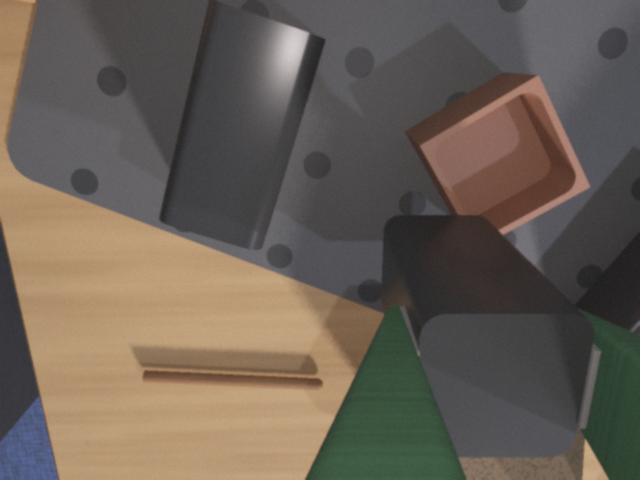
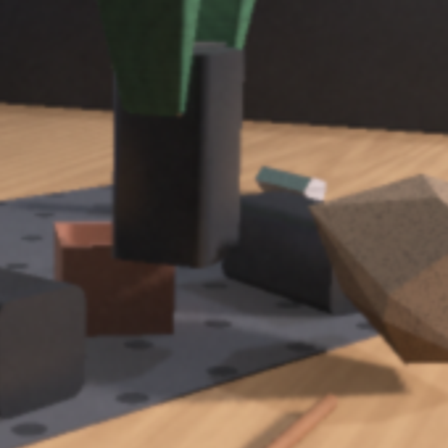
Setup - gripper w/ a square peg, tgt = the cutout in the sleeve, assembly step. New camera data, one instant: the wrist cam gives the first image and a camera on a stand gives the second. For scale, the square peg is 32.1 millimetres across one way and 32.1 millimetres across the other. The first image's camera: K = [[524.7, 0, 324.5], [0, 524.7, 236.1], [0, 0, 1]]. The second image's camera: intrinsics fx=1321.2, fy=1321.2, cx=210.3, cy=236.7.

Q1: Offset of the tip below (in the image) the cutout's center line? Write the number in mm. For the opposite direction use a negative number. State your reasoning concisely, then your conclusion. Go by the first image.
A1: Tip at (435, 265), cutout at (506, 166)
Gap along the axis ≈ 0.1 mm
Pushed straight in, it lands at (434, 265)
Its miss has a component of 99.0 px down in the image
Scale that way ≈ 3.27 px/mm
Offset = 99.0 / 3.27 = 30.3 mm
So: 30.3

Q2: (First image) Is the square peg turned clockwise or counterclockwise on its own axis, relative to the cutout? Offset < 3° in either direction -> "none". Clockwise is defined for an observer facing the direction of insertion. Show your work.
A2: Across its tip, its midline runs from (382, 265) to (487, 265)
Matched to the cutout, that would run from (388, 290) to (482, 239)
So it's rolled about 32° clockwise
So: clockwise
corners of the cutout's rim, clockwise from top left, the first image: (429, 148), (534, 85), (581, 184), (480, 240)
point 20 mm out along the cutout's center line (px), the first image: (532, 182)
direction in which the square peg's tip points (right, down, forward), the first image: [0.00, -0.32, 0.95]
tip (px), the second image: (176, 253)
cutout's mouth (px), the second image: (113, 233)
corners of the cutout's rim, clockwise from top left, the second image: (60, 224), (155, 222), (168, 243), (67, 244)
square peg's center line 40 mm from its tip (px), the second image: (178, 124)
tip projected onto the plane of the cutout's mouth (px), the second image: (176, 253)

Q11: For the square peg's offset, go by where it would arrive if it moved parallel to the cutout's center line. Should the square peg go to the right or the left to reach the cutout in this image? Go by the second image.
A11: The left

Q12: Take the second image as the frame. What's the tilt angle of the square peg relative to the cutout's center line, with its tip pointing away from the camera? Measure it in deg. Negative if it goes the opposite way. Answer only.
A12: 0
